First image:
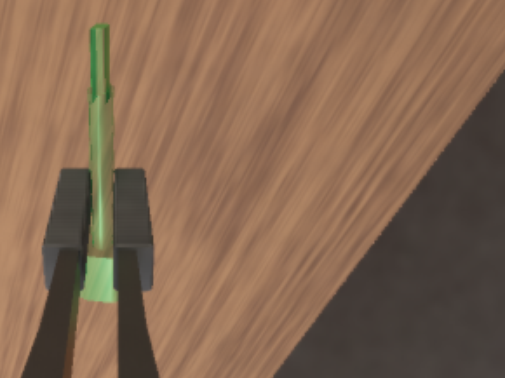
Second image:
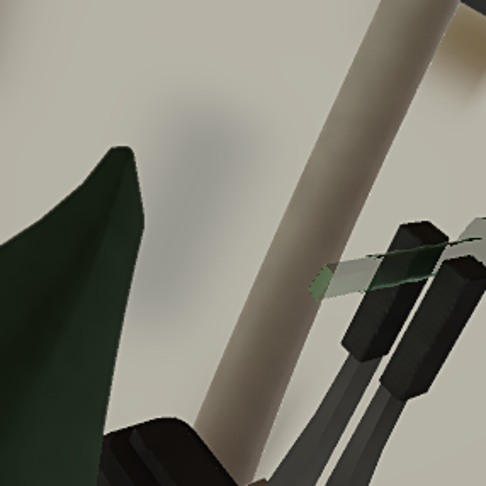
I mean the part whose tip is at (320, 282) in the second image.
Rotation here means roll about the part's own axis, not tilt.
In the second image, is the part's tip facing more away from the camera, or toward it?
toward
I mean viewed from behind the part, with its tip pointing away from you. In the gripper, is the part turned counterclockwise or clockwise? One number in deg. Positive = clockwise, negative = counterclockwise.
-10
